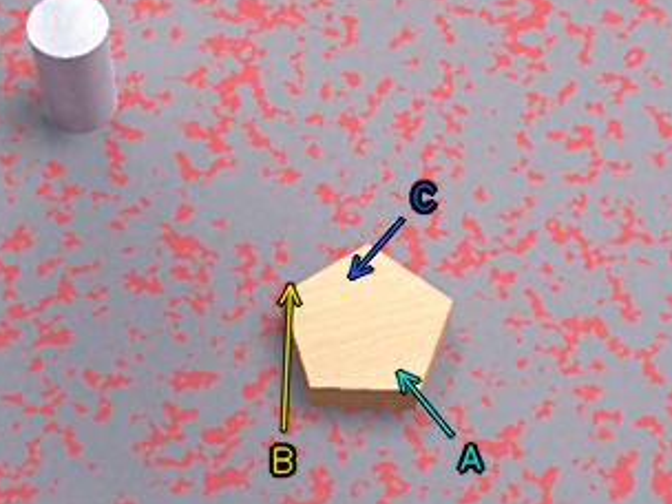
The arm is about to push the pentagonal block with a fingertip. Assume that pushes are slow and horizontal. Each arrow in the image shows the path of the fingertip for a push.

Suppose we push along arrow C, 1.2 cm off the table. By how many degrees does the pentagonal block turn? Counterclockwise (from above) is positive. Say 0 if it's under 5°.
22
